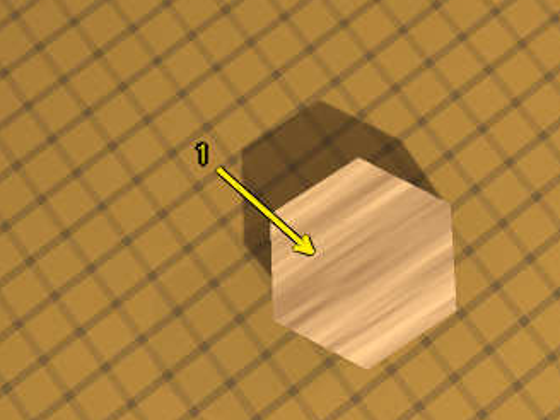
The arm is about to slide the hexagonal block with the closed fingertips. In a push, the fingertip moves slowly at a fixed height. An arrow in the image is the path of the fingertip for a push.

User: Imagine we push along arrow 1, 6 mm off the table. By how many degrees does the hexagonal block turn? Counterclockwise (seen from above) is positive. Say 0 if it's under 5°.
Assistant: 8
